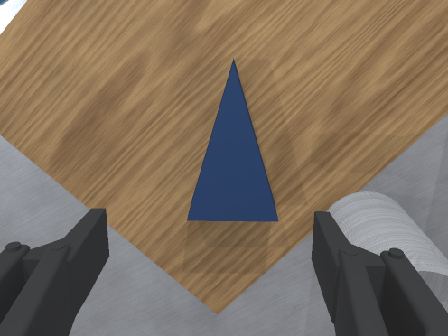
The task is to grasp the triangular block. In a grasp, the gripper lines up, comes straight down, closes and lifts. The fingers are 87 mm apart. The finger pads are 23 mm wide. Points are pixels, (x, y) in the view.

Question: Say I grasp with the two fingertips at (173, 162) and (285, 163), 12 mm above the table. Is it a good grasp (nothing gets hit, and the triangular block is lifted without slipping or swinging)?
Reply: Yes
